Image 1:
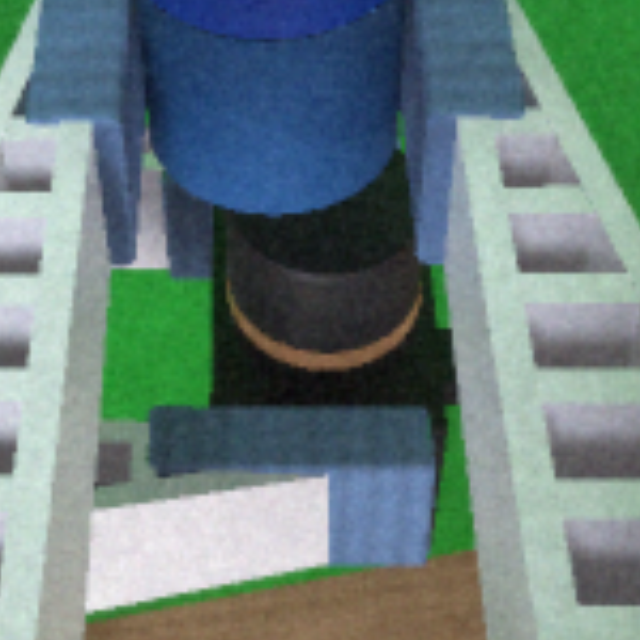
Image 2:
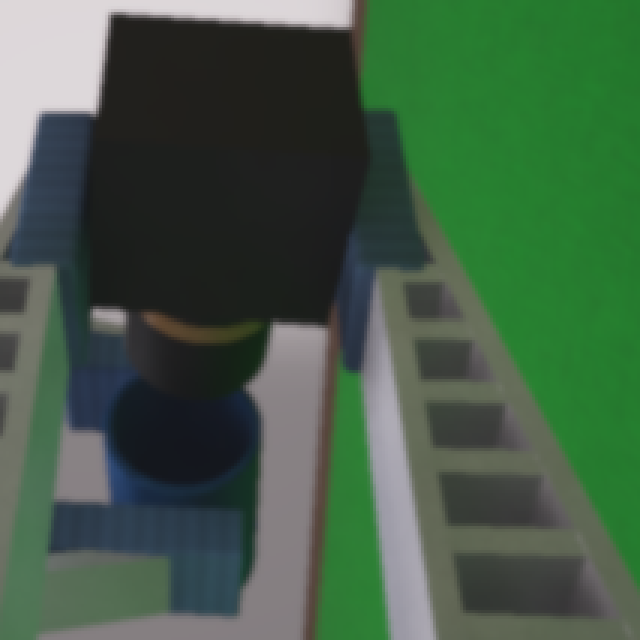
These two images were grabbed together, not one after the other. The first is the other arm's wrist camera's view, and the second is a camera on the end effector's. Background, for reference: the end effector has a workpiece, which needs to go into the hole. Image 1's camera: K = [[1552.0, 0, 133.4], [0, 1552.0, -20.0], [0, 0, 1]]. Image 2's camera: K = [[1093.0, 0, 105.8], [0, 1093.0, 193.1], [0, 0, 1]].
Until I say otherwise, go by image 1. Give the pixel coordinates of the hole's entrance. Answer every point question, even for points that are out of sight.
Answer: x=272, y=123
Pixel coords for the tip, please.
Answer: x=325, y=194
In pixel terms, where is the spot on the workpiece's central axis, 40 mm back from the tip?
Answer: x=320, y=397
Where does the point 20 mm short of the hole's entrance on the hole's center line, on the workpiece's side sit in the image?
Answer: x=275, y=259
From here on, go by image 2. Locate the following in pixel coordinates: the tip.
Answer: x=195, y=344
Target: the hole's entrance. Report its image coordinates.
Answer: x=182, y=423
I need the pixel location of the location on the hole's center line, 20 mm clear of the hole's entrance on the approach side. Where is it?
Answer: x=180, y=337
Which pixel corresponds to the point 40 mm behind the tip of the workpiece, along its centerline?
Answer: x=222, y=135
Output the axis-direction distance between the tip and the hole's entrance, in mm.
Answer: 12.1 mm
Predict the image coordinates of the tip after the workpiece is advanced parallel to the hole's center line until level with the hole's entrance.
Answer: x=195, y=395
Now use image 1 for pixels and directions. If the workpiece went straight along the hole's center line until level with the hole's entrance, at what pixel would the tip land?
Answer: x=326, y=109
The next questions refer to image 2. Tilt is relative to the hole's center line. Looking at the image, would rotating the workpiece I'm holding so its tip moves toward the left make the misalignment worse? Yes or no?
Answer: Yes
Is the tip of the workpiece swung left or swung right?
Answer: It's swung left.
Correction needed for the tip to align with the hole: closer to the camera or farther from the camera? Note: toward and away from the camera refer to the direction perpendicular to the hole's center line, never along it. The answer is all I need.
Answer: closer
